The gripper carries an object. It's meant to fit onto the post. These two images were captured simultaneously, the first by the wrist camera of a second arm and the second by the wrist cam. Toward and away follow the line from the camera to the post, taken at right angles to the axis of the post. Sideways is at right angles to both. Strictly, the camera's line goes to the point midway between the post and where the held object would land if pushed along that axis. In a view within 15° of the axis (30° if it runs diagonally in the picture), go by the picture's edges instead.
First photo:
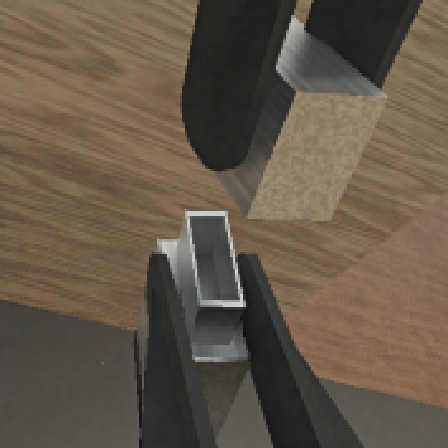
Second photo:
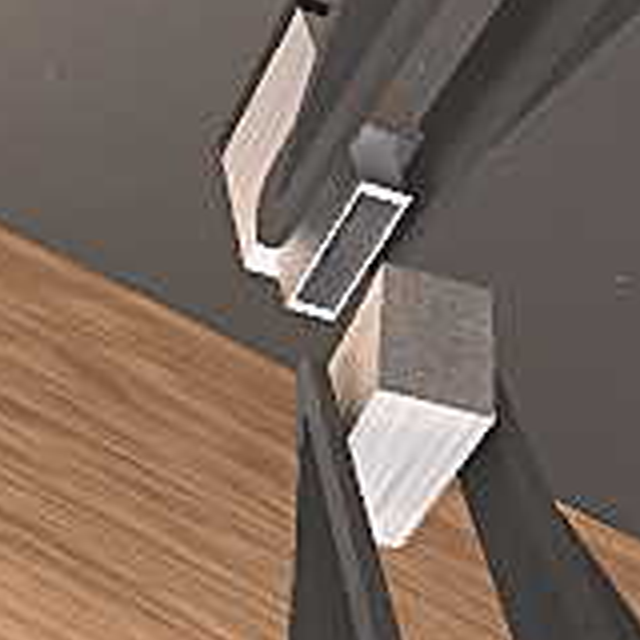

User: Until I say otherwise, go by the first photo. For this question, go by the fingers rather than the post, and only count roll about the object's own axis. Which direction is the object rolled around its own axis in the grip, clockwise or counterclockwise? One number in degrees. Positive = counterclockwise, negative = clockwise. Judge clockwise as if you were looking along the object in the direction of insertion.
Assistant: -10
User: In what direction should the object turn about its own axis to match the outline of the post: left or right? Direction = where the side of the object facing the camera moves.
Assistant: Left
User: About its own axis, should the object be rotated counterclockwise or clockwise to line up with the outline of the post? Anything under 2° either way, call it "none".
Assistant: Clockwise
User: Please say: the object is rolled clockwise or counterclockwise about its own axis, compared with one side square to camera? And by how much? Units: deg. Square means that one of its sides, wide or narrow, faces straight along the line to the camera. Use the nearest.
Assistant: 33° counterclockwise
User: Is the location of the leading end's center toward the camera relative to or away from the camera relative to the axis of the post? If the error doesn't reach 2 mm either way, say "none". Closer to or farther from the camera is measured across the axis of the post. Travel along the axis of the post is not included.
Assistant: Toward
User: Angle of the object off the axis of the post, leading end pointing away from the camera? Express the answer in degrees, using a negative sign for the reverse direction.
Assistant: -15
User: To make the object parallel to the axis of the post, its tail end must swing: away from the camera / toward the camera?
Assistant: Toward
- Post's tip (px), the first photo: [213, 256]
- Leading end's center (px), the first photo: [248, 169]
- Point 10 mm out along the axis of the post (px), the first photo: [224, 220]
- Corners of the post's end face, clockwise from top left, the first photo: [185, 210], [226, 211], [244, 307], [199, 305]
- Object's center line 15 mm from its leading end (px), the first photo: [281, 84]
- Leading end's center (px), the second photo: [394, 348]
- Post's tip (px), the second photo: [346, 254]
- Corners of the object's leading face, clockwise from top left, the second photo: [383, 260], [491, 287], [403, 425], [309, 401]
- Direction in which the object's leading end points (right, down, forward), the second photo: [0.20, -0.77, 0.61]
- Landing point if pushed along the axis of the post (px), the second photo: [356, 236]
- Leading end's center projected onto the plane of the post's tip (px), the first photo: [216, 269]
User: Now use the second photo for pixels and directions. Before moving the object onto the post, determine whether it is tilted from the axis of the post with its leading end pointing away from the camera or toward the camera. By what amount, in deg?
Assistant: 4° toward
